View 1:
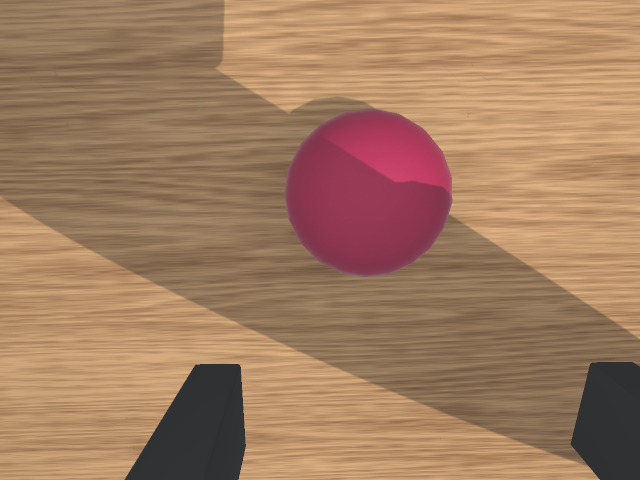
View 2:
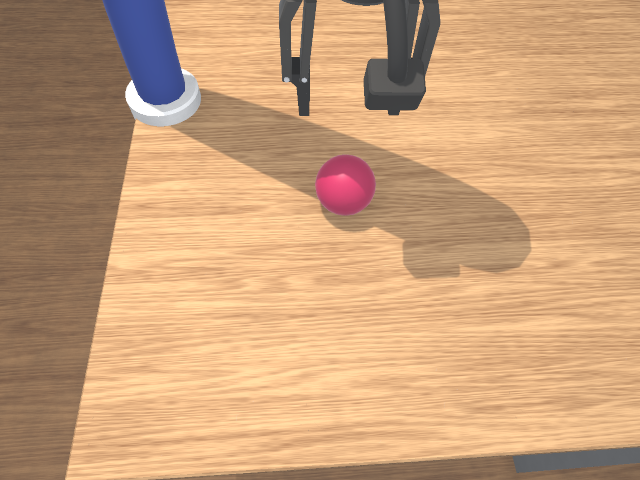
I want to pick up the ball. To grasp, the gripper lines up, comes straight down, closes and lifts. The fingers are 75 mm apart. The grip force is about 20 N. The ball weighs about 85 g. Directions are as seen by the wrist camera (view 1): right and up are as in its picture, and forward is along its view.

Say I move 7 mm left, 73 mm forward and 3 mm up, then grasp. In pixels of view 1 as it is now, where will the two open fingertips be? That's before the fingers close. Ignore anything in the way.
(263, 321) and (440, 320)

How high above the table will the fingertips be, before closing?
38 mm

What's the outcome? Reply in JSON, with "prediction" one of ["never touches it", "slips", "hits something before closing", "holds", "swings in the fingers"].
{"prediction": "never touches it"}

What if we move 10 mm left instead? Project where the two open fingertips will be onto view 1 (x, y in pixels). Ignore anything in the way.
(197, 408) and (534, 405)

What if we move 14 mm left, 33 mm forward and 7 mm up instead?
(220, 334) and (458, 334)

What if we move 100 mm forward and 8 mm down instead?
(286, 331) and (436, 330)

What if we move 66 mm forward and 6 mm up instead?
(278, 316) and (462, 315)

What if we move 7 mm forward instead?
(249, 394) and (559, 392)

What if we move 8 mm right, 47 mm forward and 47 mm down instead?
(295, 479) and (507, 477)

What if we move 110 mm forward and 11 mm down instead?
(287, 331) and (430, 330)

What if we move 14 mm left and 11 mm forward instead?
(197, 387) and (494, 385)
